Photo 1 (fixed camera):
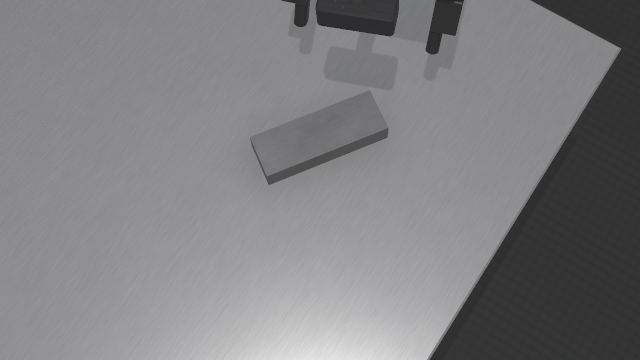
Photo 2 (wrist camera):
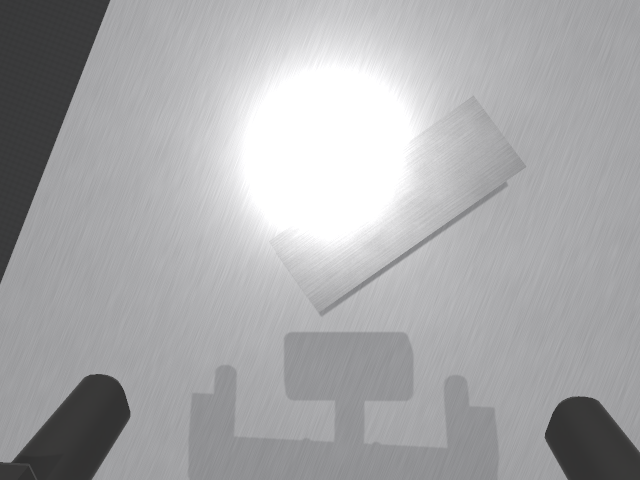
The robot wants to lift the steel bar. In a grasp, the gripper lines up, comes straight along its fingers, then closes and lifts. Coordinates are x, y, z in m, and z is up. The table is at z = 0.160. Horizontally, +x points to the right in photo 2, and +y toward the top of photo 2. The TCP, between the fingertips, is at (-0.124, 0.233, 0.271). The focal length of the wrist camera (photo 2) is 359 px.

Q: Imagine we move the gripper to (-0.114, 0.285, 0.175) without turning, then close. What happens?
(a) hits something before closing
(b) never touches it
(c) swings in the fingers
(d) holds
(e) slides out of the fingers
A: e

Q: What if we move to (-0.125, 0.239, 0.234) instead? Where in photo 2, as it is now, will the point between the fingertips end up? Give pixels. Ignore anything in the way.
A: (330, 345)

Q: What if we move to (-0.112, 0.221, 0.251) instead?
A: (373, 417)
